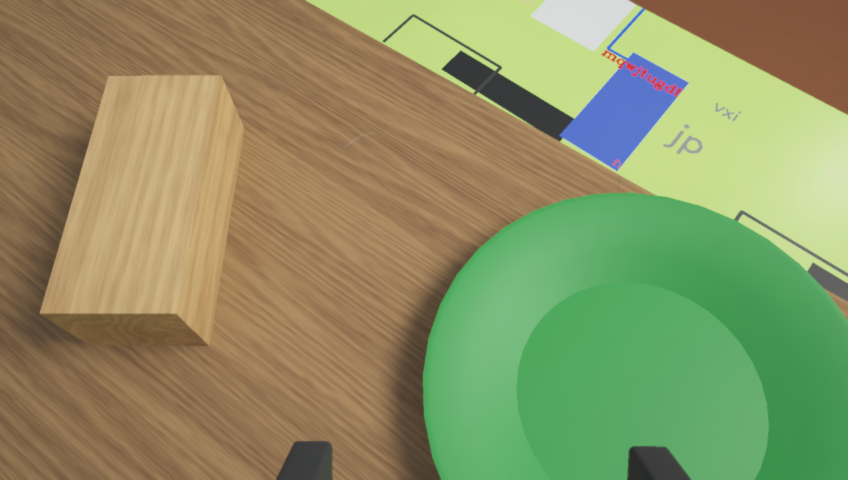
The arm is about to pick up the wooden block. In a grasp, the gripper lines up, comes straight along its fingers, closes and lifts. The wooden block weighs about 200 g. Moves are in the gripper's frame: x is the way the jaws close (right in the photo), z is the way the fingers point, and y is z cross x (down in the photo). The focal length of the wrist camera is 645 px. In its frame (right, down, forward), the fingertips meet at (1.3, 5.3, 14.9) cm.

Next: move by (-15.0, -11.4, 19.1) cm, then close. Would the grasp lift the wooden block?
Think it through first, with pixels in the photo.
Open fingertips: (95, 63) and (229, 63)
Their height above the table: 4.8 cm
Way in: clear.
Between the pads: nothing. They close 0.2 cm to the side of it.
Answer: No
